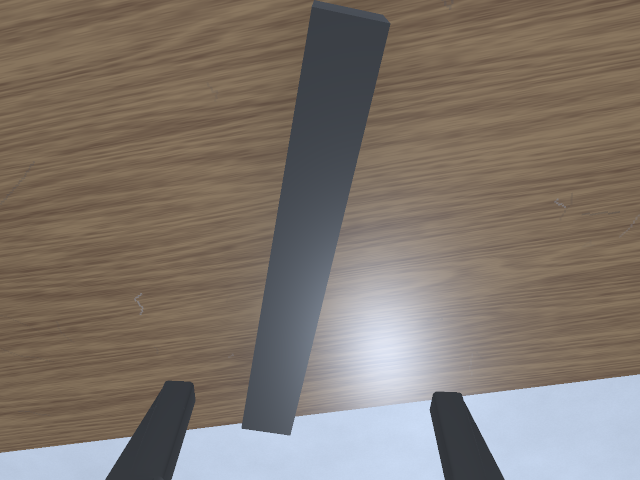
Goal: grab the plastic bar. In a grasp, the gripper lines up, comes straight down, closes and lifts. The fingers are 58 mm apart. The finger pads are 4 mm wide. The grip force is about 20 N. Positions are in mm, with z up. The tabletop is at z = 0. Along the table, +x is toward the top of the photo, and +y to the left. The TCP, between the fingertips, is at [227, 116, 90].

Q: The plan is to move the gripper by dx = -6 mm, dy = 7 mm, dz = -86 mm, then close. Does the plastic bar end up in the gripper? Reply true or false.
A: true
